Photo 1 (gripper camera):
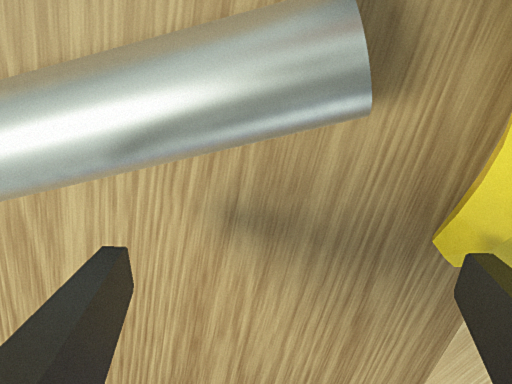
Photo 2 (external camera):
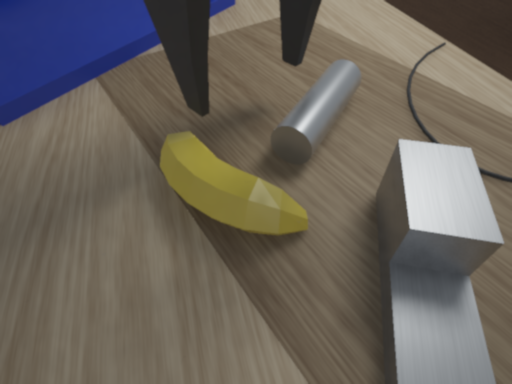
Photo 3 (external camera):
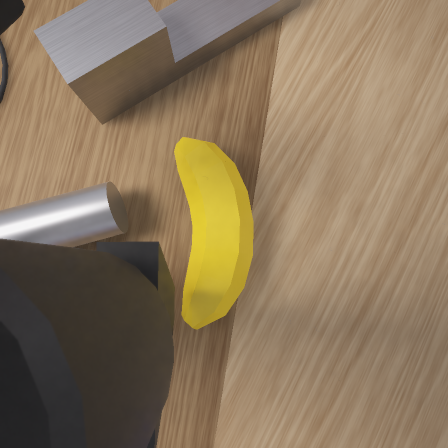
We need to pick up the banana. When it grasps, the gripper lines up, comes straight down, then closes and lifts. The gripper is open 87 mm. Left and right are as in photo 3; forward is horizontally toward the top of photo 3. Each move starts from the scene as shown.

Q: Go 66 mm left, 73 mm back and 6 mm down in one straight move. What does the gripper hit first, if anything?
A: Nothing

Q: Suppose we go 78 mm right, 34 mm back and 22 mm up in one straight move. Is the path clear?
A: Yes.

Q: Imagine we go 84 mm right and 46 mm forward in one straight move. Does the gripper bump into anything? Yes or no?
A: No
